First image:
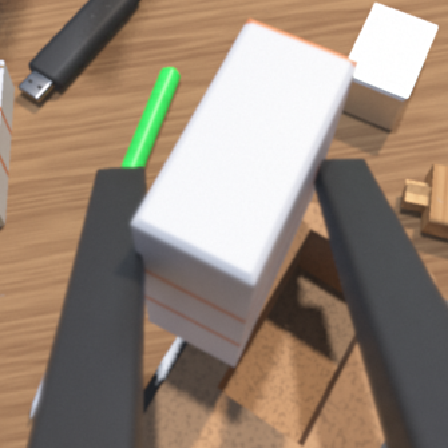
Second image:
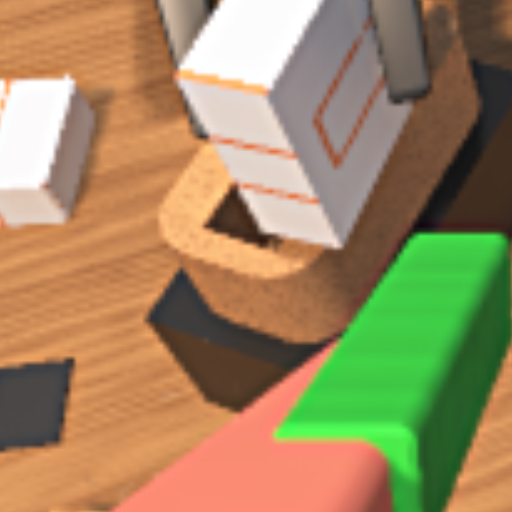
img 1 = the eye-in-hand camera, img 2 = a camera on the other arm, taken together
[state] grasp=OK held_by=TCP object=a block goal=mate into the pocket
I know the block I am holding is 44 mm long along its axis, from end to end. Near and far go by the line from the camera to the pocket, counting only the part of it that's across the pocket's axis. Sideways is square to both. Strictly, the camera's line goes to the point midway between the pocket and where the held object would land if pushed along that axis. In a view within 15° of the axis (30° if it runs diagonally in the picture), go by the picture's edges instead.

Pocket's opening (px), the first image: (307, 329)
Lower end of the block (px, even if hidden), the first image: (234, 258)
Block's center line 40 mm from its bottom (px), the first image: (249, 149)
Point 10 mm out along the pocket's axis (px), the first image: (315, 314)
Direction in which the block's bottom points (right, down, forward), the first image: [0.04, 0.53, 0.85]
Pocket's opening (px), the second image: (285, 171)
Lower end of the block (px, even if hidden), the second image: (341, 170)
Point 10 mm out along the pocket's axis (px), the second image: (269, 139)
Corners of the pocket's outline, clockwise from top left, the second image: (294, 95), (365, 117), (275, 252), (201, 227)
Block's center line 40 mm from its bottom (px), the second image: (273, 20)
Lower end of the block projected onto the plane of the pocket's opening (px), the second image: (354, 199)
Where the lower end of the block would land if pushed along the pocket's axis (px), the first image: (231, 274)
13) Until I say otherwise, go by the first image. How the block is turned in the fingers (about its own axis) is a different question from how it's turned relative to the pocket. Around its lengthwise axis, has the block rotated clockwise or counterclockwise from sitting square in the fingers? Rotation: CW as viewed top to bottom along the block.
Clockwise
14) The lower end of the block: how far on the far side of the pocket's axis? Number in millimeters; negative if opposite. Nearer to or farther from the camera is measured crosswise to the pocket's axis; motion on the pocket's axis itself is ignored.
5
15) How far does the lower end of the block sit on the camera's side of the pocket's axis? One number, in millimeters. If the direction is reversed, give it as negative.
-5
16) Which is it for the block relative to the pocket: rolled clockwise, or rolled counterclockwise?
Counterclockwise
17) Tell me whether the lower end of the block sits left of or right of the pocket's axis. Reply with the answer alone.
Left
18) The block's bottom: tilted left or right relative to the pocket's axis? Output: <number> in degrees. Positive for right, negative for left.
0.0
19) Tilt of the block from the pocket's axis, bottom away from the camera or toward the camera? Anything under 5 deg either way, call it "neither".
neither
